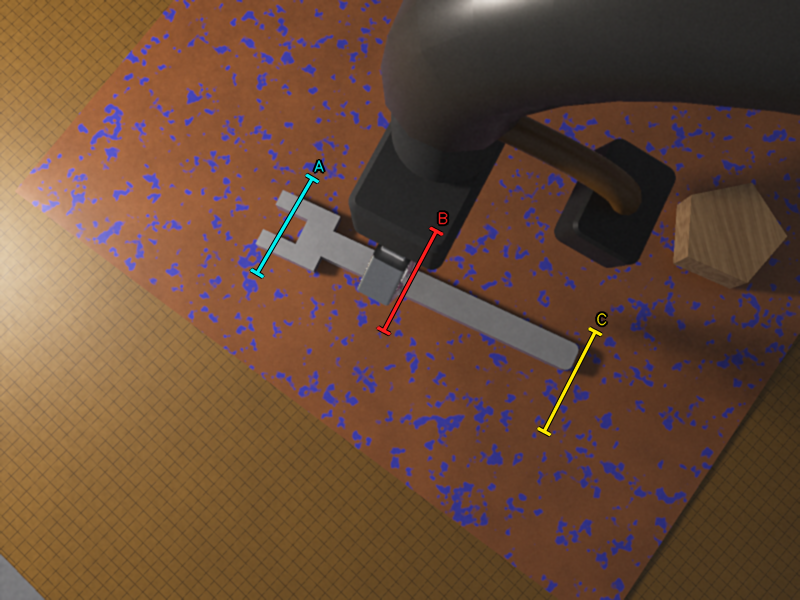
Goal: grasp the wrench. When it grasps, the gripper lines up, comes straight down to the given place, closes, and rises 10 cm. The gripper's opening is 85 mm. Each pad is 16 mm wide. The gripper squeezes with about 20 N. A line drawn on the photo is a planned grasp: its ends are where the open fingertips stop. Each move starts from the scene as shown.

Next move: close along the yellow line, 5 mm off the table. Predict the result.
It slips out as the fingers close.

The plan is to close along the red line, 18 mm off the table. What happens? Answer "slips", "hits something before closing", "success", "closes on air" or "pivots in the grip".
closes on air
